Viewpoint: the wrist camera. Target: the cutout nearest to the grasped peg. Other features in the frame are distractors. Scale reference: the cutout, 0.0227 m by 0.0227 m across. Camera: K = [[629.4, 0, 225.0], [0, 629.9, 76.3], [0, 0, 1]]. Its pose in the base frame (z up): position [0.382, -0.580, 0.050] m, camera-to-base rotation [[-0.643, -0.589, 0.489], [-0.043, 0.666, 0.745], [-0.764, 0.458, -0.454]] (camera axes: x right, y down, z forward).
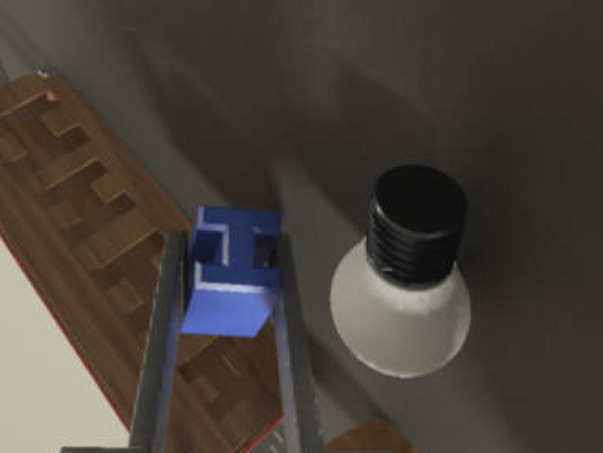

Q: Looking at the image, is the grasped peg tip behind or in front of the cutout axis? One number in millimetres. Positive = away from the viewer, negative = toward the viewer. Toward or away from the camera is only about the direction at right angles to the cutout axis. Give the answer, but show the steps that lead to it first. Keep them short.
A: Tip at (218, 298), cutout at (221, 373)
Gap along the axis ≈ 44.4 mm
Pushed straight in, it lands at (213, 347)
Its miss has a component of 25.5 px away from the viewer
Scale that way ≈ 2.9 px/mm
Offset = 25.5 / 2.9 = 8.8 mm
So: 8.8

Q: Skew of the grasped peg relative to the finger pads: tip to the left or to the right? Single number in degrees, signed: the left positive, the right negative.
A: 8

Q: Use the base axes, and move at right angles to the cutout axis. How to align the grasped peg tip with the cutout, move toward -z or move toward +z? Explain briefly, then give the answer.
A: Move to the right ≈ 3.5 mm, along [-0.72, 0.00, -0.70]
Move away from the viewer ≈ -8.8 mm, along [0.70, 0.00, -0.72]
z: 3.5 × -0.7 + -8.8 × -0.72 = 3.9 mm
So: +z

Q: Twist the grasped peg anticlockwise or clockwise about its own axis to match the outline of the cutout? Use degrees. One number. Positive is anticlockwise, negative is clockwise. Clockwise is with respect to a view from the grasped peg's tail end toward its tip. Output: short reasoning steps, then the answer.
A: Across its tip, its midline runs from (186, 295) to (249, 300)
Matched to the cutout, that would run from (192, 318) to (242, 279)
So it's rolled about 41° clockwise
So: 41

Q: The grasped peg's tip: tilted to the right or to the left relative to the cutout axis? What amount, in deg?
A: left, 6°

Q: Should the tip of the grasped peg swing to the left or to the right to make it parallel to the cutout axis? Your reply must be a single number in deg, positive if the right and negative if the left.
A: 6

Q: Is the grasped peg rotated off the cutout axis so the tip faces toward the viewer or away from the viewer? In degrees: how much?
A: away, 4°

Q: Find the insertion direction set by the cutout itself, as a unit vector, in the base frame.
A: [0.00, 1.00, 0.00]

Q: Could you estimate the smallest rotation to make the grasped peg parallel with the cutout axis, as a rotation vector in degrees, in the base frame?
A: [-1, 0, 8]
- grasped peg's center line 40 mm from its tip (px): (238, 250)
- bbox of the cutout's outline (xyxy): [177, 332, 264, 418]
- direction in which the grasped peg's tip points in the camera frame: [-0.14, 0.59, 0.79]
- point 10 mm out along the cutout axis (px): (222, 364)
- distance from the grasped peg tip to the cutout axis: 9.5 mm
